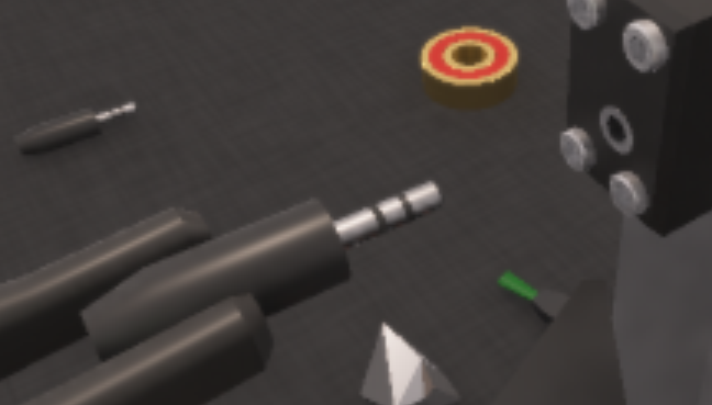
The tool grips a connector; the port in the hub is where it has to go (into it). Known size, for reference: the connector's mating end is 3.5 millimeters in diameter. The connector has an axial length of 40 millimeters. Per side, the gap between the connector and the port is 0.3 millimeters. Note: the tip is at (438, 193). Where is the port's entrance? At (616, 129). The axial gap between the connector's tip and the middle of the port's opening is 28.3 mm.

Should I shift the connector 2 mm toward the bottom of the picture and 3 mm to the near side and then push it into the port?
Not yet. That move goes the wrong way. Shift the connector 2 mm toward the bottom of the picture and 3 mm to the far side. Then guide it straight in.
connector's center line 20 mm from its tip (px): (280, 261)
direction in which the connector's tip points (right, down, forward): [0.82, -0.35, 0.44]
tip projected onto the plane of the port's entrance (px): (618, 110)
